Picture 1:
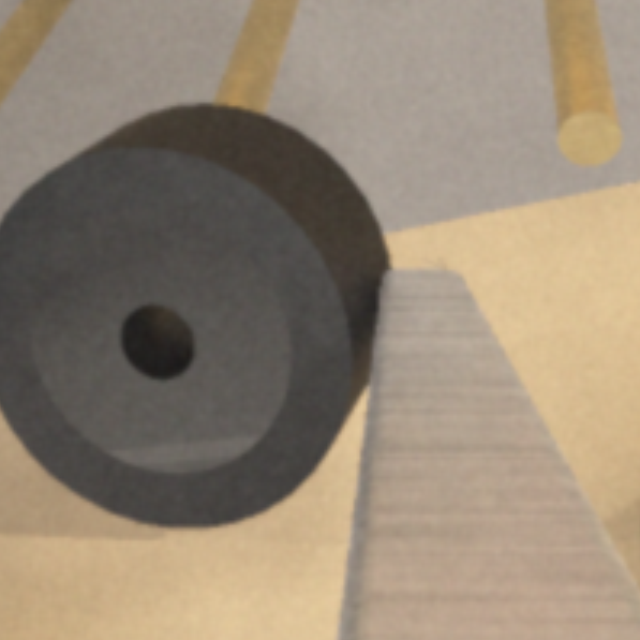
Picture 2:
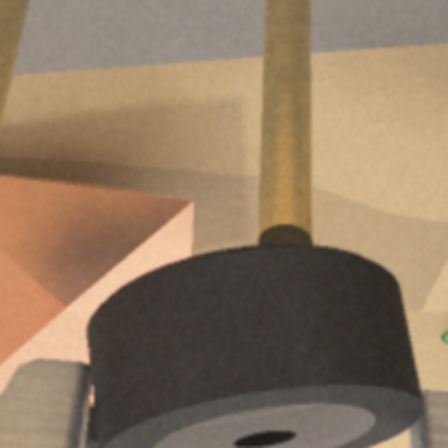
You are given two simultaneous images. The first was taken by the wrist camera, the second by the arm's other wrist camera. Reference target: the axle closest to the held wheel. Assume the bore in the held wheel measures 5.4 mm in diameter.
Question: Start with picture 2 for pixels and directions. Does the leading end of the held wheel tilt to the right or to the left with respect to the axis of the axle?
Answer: left
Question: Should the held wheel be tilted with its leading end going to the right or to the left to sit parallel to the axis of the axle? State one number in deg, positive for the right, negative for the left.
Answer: 10
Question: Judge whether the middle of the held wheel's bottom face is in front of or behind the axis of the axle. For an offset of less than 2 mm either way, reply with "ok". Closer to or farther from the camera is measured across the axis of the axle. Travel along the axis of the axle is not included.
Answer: ok
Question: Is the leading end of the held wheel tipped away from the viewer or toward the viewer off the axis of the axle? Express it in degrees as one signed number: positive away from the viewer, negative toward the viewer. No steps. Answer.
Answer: -14
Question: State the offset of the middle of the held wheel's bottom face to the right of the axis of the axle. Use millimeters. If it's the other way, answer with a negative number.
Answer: -3.4
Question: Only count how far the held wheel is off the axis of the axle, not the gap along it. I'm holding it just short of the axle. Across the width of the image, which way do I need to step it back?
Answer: To the right.
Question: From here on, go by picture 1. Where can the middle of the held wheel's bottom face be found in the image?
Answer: (223, 274)
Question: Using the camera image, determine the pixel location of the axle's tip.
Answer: (200, 220)
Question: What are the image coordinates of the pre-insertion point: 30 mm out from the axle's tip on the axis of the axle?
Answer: (99, 511)
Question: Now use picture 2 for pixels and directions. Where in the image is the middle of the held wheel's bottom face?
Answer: (245, 313)
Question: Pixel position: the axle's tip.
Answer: (285, 243)
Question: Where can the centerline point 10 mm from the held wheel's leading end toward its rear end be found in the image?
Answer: (262, 424)
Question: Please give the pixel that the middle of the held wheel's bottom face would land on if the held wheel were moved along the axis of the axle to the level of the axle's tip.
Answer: (247, 243)
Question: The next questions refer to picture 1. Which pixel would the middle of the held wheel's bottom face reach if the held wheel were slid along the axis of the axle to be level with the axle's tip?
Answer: (241, 214)
